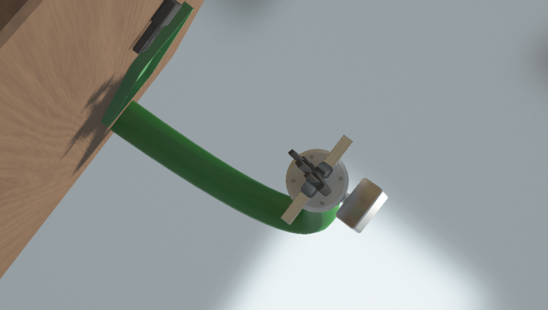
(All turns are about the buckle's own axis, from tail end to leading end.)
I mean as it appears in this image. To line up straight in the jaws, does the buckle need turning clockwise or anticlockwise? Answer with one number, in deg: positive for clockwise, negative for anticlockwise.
-16
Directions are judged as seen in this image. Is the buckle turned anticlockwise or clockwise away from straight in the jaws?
clockwise
